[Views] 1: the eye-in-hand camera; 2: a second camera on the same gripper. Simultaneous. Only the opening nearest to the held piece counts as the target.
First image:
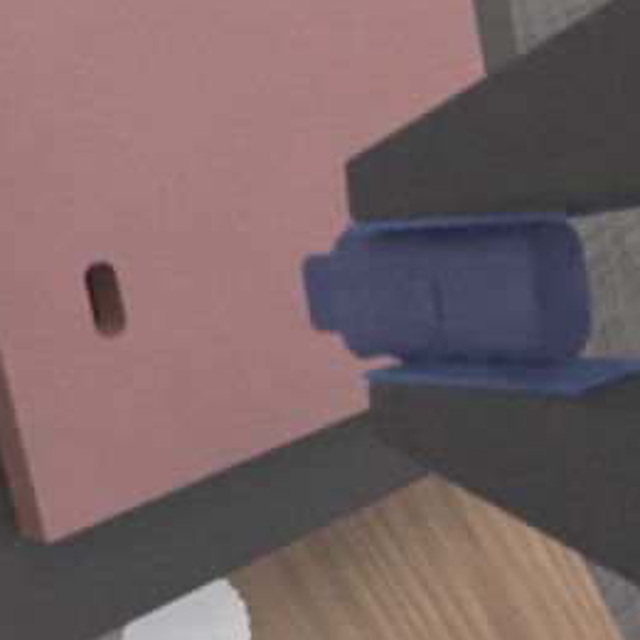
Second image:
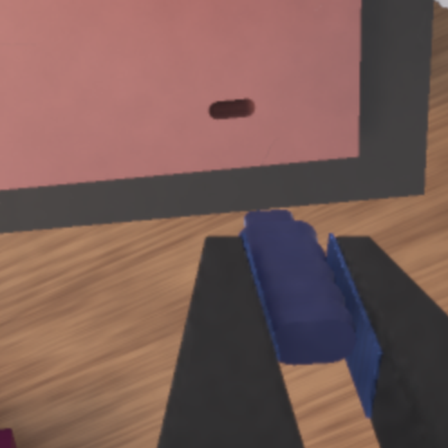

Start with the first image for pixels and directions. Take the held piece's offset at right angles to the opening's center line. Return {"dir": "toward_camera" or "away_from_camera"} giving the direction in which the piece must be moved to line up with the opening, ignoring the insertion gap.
{"dir": "toward_camera"}
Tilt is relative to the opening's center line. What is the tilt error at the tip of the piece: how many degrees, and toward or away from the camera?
3° toward the camera
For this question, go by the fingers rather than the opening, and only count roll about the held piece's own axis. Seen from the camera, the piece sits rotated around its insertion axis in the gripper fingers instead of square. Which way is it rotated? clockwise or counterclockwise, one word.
counterclockwise
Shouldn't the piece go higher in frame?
No
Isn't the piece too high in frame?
Yes
